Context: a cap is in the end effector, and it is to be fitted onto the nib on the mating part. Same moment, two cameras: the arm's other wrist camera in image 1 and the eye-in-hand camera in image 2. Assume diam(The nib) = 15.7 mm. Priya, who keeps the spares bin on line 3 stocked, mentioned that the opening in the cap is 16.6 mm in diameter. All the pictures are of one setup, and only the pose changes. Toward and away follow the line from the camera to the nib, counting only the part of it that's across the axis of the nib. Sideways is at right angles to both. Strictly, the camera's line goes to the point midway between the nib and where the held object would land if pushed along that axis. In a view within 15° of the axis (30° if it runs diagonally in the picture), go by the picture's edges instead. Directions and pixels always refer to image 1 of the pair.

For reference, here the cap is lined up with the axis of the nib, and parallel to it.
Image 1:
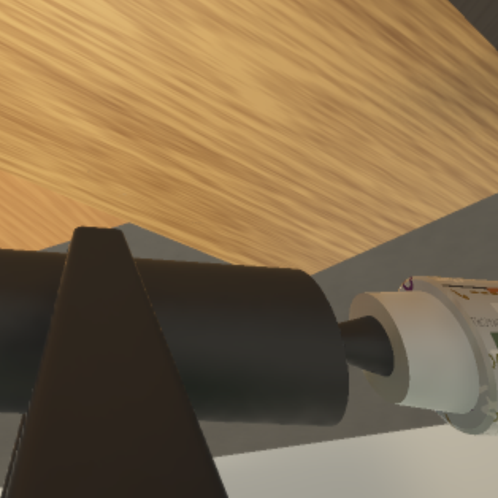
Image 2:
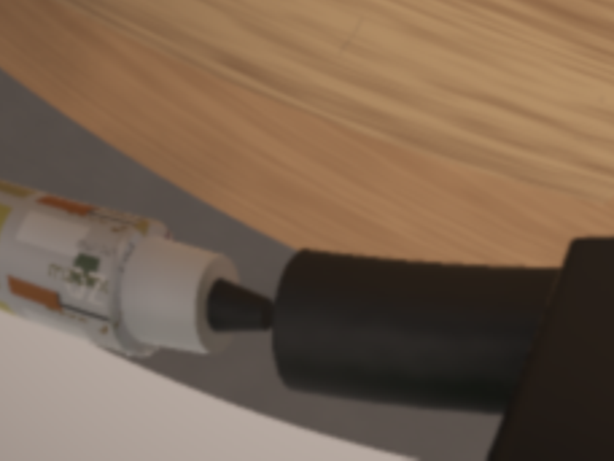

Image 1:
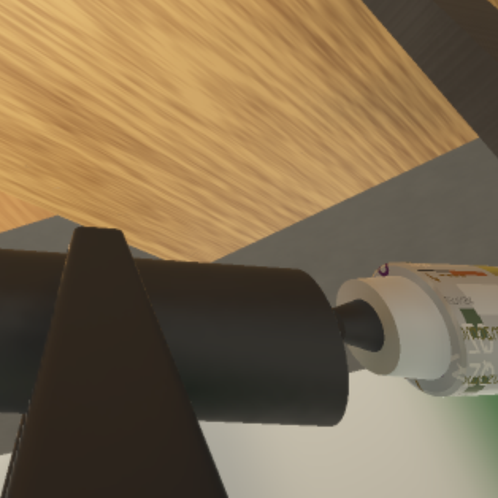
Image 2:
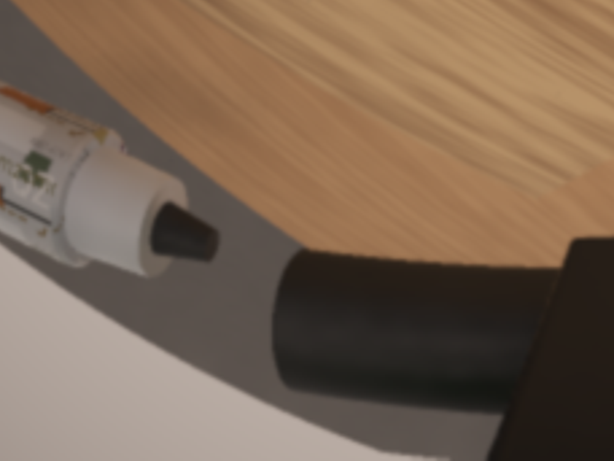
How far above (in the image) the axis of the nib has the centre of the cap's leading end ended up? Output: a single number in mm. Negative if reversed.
-2.2
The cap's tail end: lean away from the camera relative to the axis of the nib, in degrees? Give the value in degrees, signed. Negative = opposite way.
11
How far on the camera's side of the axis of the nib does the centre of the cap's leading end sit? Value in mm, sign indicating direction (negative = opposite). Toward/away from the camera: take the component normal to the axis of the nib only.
7.3
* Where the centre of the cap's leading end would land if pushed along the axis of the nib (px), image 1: (369, 340)

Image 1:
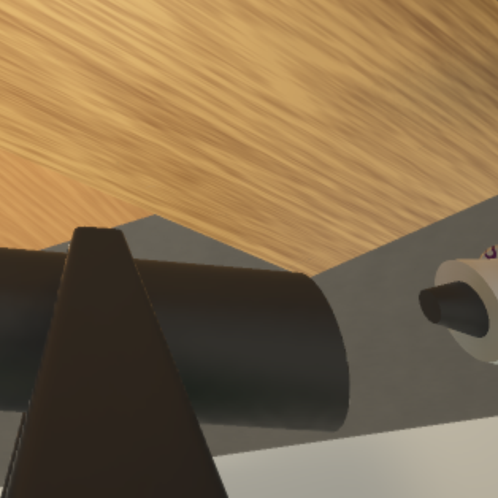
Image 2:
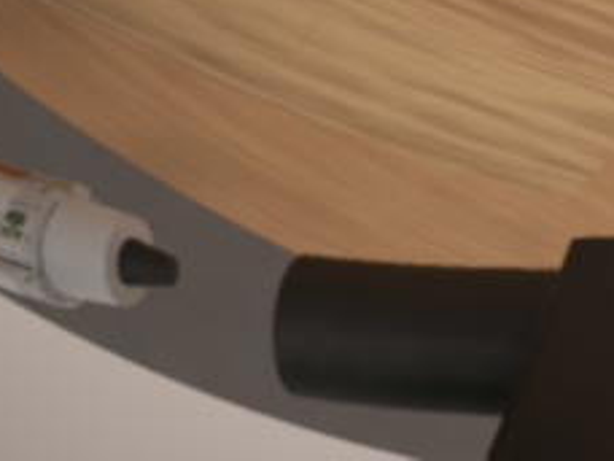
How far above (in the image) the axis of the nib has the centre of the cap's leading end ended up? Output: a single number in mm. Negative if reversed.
-6.2
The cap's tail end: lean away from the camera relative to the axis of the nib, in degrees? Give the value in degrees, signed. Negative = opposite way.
1
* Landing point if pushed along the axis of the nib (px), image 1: (438, 353)

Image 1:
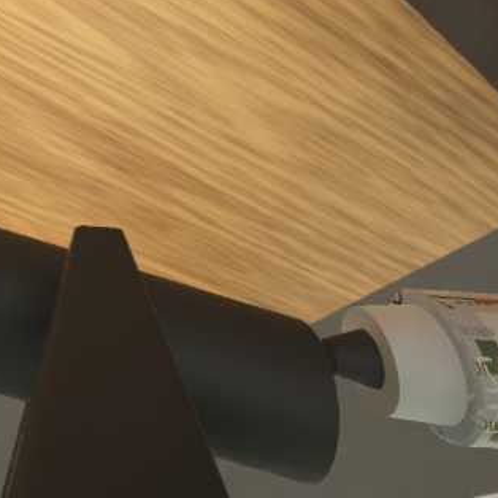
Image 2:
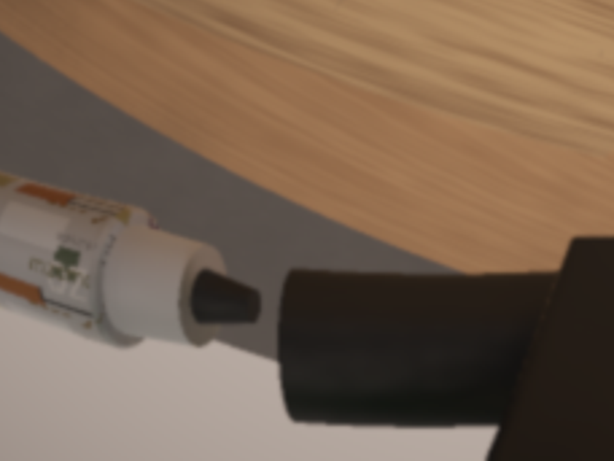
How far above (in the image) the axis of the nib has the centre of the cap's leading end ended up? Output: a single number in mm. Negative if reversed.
-4.9
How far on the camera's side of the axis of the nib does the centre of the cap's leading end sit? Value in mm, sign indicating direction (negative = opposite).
0.0
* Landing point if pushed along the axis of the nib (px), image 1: (338, 396)
